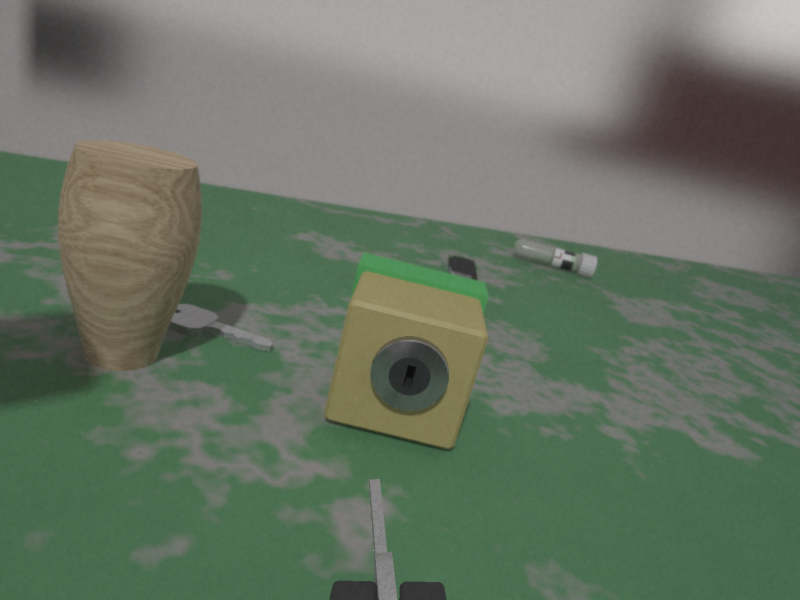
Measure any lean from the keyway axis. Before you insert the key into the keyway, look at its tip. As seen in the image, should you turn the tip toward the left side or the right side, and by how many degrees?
The right side, 9.9 degrees
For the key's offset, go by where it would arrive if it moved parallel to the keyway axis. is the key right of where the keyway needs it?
no
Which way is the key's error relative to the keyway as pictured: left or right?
Left
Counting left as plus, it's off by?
6.6 mm
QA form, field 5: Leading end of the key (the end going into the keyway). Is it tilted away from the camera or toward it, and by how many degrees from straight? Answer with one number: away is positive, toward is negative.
-5.4°
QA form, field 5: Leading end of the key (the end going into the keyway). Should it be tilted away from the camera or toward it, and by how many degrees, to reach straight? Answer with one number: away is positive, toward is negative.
5.4°
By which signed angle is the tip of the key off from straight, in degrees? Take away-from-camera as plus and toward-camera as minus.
-5.4°
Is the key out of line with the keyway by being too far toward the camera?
No
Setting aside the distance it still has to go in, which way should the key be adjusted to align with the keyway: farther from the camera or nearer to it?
Nearer
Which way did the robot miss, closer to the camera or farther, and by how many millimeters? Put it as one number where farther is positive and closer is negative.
+13.1 mm
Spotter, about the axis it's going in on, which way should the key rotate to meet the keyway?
Clockwise
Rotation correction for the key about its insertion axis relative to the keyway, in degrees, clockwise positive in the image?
+12.7
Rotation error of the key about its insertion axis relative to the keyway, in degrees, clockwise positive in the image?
-12.7
